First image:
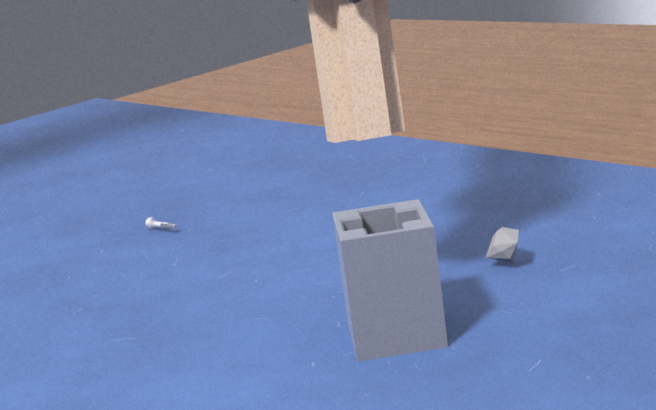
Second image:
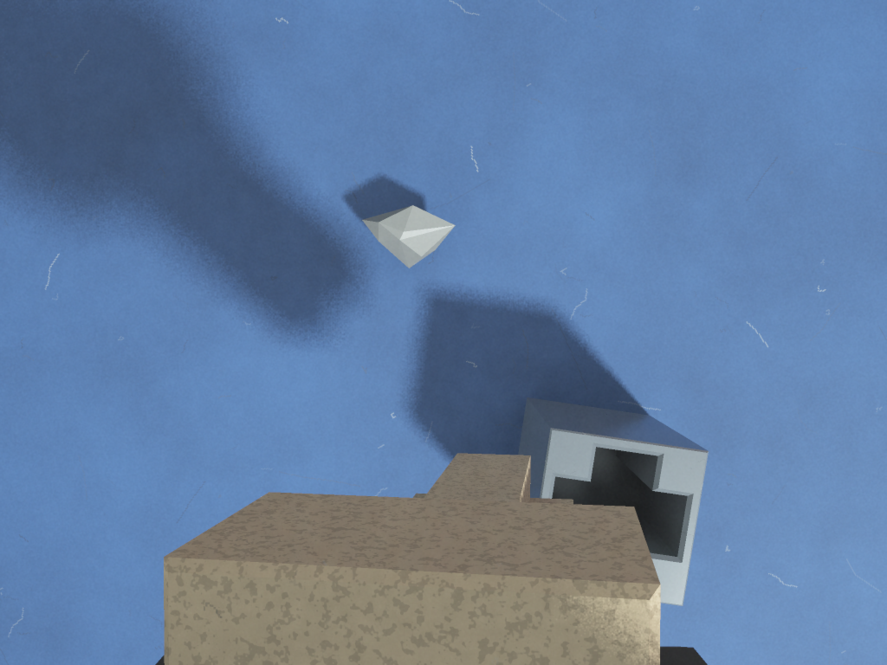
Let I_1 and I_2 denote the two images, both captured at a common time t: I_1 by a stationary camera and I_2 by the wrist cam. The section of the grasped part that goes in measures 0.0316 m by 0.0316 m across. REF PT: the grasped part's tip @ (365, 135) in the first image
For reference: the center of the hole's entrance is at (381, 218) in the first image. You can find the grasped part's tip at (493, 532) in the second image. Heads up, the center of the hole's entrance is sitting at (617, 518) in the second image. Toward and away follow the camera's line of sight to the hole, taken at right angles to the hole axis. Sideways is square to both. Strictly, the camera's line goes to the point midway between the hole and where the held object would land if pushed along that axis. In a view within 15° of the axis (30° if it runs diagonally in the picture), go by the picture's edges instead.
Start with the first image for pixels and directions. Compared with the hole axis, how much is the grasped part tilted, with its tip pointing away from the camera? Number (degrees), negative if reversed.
-9.0

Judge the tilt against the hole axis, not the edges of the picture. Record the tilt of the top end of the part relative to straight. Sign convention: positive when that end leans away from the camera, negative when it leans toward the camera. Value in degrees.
9.0°

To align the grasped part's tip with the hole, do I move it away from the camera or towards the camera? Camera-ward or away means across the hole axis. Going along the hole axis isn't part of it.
Towards

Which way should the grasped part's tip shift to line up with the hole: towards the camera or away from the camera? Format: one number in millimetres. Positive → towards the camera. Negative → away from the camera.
32

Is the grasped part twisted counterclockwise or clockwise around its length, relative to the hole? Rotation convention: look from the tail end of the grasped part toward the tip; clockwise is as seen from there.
Counterclockwise

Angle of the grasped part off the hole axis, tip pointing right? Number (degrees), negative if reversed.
0.8

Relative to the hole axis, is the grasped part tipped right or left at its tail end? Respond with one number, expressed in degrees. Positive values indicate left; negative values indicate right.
0.8

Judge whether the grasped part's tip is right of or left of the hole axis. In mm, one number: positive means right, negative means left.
-2
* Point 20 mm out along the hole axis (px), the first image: (375, 172)
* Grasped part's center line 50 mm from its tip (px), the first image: (349, 20)
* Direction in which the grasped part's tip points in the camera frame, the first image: [0.15, 0.98, 0.14]
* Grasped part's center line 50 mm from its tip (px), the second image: (459, 636)
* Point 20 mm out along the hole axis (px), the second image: (638, 545)
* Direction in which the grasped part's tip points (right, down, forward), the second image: [0.15, -0.03, 0.99]
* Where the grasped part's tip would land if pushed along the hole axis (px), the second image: (486, 496)
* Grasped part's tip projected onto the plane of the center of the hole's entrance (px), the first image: (373, 196)

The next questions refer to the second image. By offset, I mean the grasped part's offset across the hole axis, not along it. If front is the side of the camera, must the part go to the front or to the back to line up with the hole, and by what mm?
To the back, 19 mm.
